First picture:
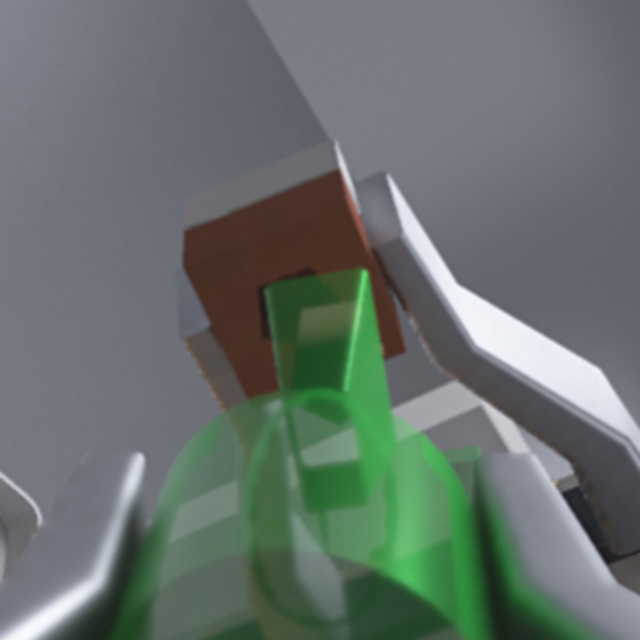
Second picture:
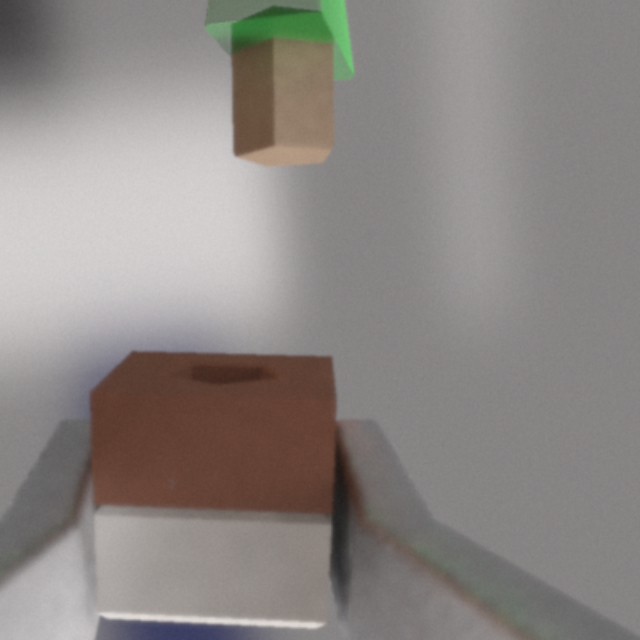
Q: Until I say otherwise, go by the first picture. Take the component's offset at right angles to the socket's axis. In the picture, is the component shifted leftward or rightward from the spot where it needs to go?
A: It's shifted rightward.

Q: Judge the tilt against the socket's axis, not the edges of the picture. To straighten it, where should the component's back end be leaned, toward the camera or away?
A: It should be leaned away from the camera.

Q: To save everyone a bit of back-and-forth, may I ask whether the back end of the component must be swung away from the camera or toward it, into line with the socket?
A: Away

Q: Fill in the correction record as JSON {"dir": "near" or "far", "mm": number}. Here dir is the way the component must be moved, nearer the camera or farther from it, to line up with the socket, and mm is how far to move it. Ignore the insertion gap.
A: {"dir": "far", "mm": 6.9}

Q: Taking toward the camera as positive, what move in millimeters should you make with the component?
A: -6.9 mm

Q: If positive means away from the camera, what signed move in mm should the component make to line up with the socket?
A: +6.9 mm

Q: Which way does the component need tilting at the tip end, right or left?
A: Left

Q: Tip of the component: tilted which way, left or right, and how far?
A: 5° to the right

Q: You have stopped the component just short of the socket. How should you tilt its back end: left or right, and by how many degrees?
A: Right, 5°

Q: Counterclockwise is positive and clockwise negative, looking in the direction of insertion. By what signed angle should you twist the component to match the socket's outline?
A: +11°
